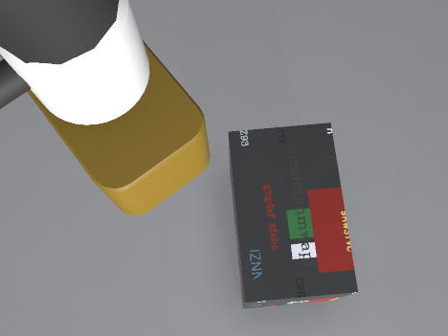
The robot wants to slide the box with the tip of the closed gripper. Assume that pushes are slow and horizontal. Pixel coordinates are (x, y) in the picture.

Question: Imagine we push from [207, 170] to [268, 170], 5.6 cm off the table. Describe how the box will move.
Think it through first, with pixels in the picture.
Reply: In the picture, it goes mostly right.
The center of mass is at [283, 222].
The push's line passes above the center of mass.
Pushing right, above the center of mass, turns it clockwise.
Answer: It slides, and turns clockwise by about 25° (seen from above).
